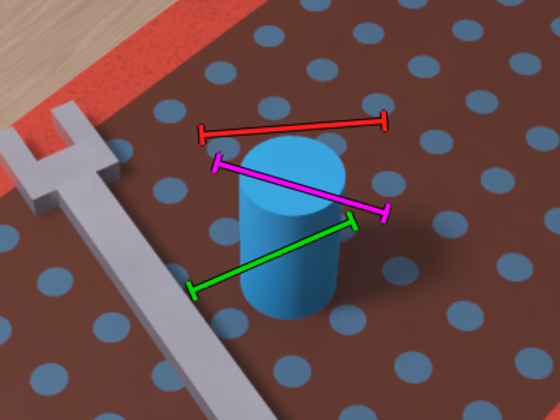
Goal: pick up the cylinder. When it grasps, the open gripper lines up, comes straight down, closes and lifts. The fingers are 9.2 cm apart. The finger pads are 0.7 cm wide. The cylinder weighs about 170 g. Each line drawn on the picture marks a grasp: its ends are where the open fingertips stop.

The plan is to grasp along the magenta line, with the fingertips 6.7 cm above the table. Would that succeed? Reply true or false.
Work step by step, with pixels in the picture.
Open fingertips: [216, 163] and [385, 213]
Way in: clear.
The fingers overlap it by 2.0 cm from their tips.
Width at the pads: 5.0 cm
Once gripped, the pads press on it about 15° from head-on.
Weight: about 170 g
Center of mass: [290, 230], 1.0 cm horizontally from the middle of where it's gripped
The pads can hold that.
Answer: true
